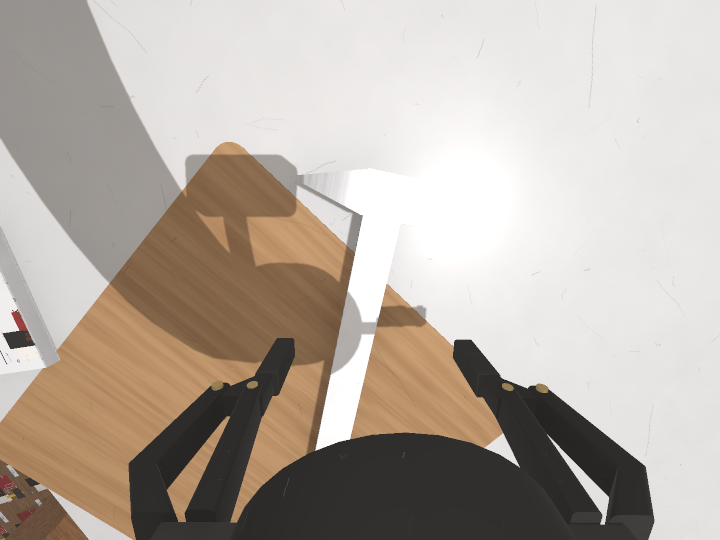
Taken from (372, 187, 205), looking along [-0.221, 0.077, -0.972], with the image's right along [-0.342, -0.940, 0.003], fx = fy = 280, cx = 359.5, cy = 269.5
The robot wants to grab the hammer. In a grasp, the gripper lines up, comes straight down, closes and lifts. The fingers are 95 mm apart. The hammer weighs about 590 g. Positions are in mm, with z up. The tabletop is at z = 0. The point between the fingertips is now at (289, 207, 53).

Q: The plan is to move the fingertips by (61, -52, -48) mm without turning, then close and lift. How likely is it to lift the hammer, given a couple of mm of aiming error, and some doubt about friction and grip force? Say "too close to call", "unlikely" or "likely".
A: too close to call

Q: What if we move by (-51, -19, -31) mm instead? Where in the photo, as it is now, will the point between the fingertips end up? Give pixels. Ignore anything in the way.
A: (418, 377)
